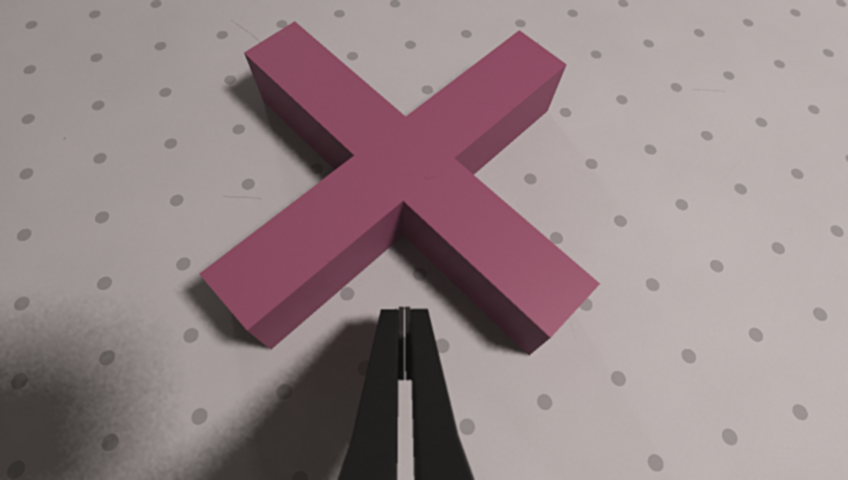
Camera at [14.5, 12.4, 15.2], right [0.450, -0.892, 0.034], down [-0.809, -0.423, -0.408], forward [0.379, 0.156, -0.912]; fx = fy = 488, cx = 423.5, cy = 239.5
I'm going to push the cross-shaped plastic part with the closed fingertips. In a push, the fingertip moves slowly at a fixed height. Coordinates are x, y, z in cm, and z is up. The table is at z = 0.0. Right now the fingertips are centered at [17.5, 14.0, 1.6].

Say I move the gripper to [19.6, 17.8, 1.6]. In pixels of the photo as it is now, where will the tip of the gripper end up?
[328, 213]

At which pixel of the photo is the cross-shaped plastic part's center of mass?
[404, 177]

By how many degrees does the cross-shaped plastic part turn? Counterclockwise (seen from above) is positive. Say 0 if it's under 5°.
-17

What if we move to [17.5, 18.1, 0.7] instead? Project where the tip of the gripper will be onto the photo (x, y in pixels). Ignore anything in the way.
[286, 275]
